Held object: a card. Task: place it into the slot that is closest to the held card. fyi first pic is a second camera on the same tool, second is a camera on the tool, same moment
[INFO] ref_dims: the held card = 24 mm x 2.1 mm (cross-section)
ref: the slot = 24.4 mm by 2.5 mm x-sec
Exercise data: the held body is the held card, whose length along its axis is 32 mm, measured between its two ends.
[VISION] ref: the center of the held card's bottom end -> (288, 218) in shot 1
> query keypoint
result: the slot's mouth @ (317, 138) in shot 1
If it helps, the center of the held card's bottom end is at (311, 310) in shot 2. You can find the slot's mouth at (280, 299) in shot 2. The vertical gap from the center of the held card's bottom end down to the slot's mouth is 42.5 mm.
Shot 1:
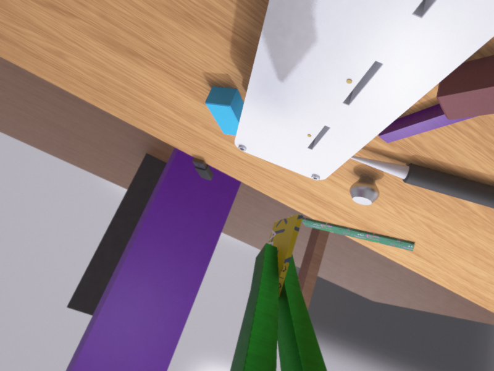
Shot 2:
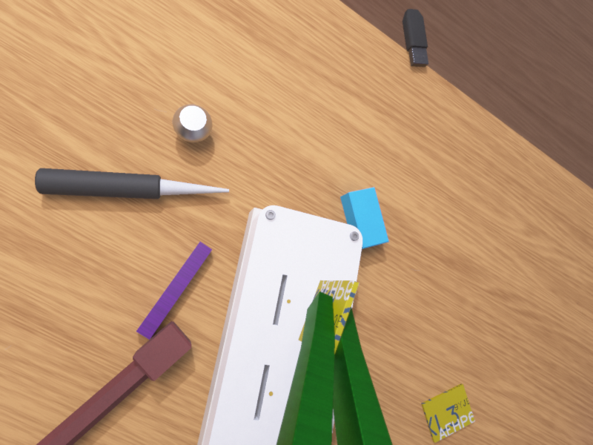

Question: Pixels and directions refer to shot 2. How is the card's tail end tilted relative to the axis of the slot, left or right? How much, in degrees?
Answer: Left, 1°
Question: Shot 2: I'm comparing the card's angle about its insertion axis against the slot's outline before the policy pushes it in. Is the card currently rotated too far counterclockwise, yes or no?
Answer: No.
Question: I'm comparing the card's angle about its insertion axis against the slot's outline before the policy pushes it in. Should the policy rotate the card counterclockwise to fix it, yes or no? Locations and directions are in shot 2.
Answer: Yes.
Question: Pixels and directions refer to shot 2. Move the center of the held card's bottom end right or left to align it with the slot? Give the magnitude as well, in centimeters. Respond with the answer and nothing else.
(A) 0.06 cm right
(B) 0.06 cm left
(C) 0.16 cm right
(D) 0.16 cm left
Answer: D
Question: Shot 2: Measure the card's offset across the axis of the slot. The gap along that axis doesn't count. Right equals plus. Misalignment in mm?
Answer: 1.6 mm
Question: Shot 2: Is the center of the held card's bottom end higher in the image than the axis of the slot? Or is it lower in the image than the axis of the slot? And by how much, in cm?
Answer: Lower, 0.23 cm
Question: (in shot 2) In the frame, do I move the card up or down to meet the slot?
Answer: up
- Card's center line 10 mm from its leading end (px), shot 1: (281, 241)
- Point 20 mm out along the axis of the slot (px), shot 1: (305, 175)
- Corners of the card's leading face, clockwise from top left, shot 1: (274, 221), (298, 213), (303, 215), (278, 223)
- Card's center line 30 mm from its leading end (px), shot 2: (341, 317)
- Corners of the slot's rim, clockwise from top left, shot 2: (282, 274), (287, 275), (277, 325), (272, 324)
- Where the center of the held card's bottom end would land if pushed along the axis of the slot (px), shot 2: (283, 304)
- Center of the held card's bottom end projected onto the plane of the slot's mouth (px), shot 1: (315, 135)
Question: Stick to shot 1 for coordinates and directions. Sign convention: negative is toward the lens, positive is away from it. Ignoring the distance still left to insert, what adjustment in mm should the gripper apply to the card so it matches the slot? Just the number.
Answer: 2.3
